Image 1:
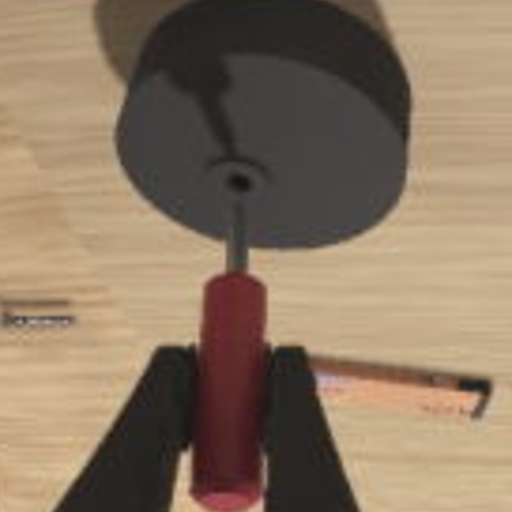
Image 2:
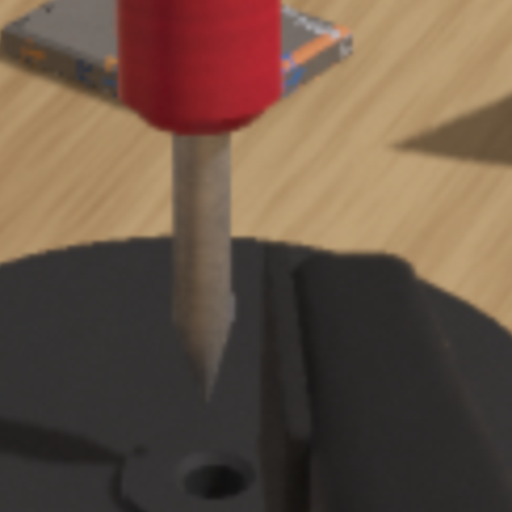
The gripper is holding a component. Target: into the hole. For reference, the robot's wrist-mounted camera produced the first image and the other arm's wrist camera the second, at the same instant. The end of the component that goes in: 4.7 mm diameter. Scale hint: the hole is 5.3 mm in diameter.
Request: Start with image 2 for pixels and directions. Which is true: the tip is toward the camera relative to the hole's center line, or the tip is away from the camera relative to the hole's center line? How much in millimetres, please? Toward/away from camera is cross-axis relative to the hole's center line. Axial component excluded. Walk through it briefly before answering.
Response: Image 2: tip at (204, 399), hole at (214, 474)
Image 1: tip at (240, 199), hole at (238, 183)
Let g be the gap along the axis, d the offset away from image 2's camera, and s the offset to the right in image 2
s ≈ -0.8 mm
In image 2 it looks 6.2 mm out along the axis: 0.82 g + 0.57 d = 6.2
In image 1 it looks 3.3 mm out along the axis: 0.78 g - 0.44 d + 0.45 s = 3.3
Solving: g = 6.0 mm, d = 2.3 mm
Answer: away, 2.3 mm
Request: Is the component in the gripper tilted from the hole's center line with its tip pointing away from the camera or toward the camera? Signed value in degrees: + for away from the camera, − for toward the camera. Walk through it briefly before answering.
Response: If it were straight, the component would be seen about 56° from end-on
It's seen about 65° from end-on
Its tail end leans 65 - 56 = 9° away from the camera, so its tip points toward the camera
Answer: -9
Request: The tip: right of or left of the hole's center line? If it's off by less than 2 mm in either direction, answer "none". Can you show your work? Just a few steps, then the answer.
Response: Tip at (204, 399), hole at (214, 474)
Gap along the axis ≈ 5.9 mm
Pushed straight in, it lands at (205, 459)
Its miss has a component of 9.3 px left
Scale that way ≈ 11.99 px/mm
Offset = 9.3 / 11.99 = 0.8 mm
Answer: none
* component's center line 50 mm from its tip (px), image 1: (230, 387)
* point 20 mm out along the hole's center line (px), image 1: (223, 254)
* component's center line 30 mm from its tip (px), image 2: (199, 54)
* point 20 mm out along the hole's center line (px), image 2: (213, 267)
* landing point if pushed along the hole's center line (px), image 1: (244, 178)
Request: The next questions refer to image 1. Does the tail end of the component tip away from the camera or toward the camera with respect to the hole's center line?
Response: toward
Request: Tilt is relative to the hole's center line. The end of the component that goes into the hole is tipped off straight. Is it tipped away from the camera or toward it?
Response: away
